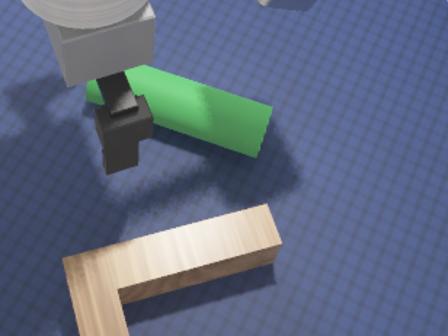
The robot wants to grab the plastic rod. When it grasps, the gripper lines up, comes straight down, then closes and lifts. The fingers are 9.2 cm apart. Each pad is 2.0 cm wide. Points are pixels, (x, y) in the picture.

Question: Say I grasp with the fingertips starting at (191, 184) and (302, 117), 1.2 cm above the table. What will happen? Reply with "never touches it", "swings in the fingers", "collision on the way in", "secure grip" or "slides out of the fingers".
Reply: slides out of the fingers
